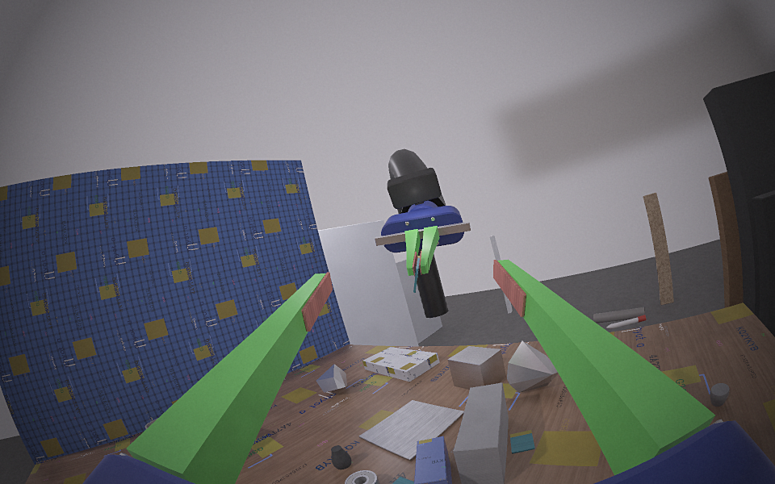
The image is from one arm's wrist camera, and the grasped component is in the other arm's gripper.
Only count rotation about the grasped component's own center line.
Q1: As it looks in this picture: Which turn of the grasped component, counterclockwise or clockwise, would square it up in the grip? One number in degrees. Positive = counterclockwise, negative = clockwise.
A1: +16
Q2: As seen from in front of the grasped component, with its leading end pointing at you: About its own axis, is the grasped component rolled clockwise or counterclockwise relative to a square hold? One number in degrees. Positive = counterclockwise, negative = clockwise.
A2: -16
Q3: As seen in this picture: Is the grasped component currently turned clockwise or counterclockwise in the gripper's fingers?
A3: clockwise
